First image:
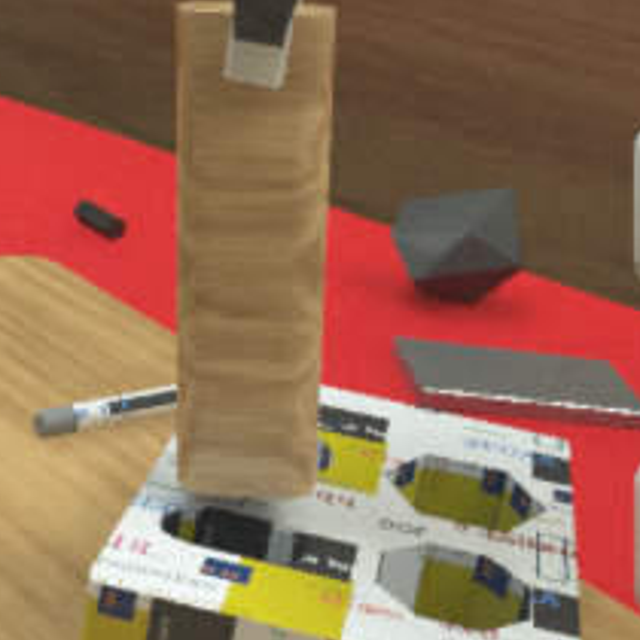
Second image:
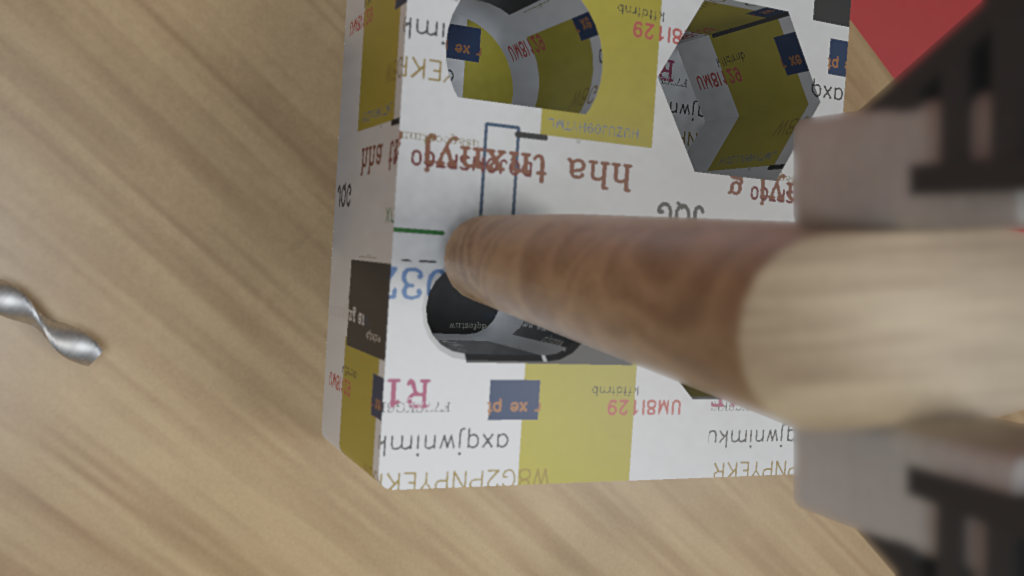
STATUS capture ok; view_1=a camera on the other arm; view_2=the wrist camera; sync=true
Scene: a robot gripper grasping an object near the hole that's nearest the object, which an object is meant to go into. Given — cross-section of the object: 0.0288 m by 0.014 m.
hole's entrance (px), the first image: (232, 532)
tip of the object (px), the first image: (245, 480)
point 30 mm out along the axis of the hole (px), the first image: (257, 396)
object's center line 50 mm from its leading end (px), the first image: (250, 248)
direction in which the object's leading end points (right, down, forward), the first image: [-0.02, 0.93, 0.36]
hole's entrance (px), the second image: (510, 311)
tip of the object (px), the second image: (529, 257)
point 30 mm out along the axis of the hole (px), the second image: (595, 327)
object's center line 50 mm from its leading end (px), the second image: (656, 280)
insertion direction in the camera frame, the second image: [-0.41, -0.06, 0.91]
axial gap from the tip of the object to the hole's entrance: 7.1 mm
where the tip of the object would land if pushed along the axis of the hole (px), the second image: (512, 256)
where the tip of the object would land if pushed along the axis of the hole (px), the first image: (240, 511)
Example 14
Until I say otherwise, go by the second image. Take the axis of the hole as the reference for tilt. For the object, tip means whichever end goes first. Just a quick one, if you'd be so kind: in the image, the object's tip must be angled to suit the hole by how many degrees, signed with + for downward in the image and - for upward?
+3°
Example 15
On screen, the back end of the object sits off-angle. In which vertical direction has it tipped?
Down
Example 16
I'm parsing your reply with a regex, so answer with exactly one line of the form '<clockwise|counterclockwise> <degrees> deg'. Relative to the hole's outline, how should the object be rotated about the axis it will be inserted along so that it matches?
clockwise 5 deg
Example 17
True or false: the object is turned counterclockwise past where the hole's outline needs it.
True
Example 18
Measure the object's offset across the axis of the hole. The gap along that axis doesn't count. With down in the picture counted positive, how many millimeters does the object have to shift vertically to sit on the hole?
9.4 mm
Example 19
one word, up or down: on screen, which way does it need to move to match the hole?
down
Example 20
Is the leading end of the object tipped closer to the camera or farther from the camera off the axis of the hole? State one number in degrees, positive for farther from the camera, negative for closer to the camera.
8
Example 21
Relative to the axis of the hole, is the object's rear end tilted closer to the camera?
yes
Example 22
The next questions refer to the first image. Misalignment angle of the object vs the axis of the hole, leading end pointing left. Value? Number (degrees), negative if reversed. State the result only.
-8
